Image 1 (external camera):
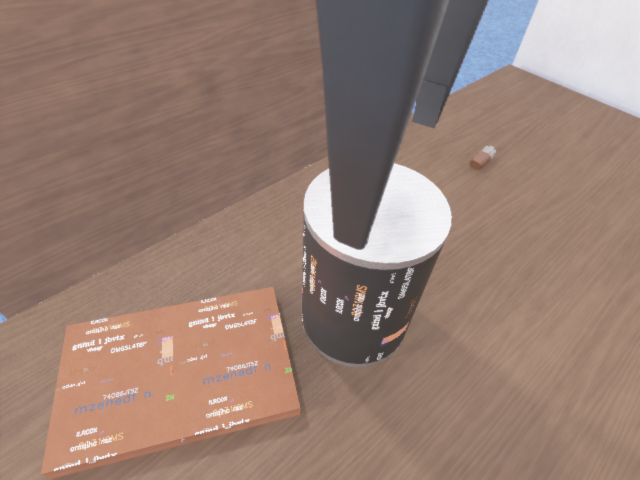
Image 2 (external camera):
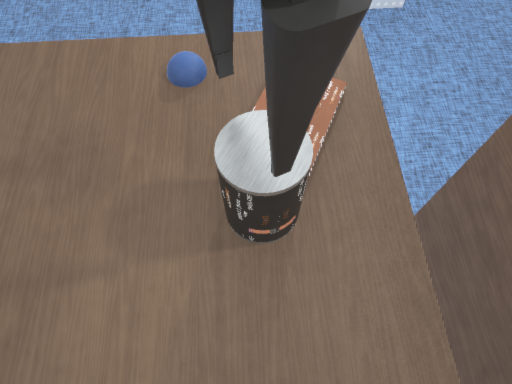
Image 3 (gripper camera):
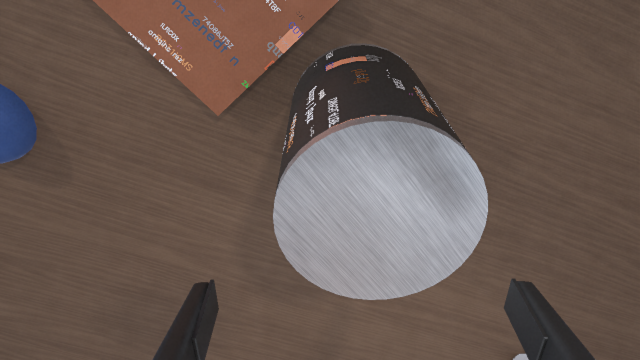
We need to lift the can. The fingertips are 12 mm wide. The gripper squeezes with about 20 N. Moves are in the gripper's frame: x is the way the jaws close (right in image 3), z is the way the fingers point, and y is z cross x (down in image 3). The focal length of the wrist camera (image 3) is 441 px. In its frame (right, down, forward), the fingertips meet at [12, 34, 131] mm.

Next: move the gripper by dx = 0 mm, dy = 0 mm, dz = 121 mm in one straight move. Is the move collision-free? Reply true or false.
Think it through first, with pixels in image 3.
Path of the gripper's tip: [361, 293] to [343, 133]
Height above the table: 139 mm to 18 mm
After 30 mm, a finger hits the can at [477, 242].
Answer: false

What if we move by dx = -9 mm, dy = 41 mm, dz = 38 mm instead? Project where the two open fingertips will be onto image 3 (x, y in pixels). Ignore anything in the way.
[226, 303] and [433, 302]

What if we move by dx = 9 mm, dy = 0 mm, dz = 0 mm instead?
[248, 293] and [539, 293]
